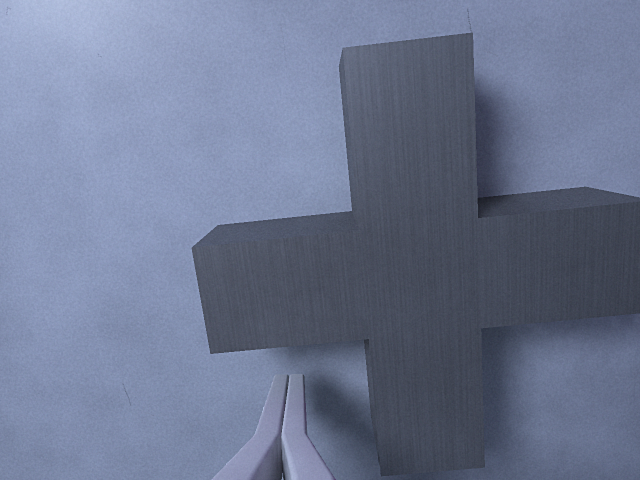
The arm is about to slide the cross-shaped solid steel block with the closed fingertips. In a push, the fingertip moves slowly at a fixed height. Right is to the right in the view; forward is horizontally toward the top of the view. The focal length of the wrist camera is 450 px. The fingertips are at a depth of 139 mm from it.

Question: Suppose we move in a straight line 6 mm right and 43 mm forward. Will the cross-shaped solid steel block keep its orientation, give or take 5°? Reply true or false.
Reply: false
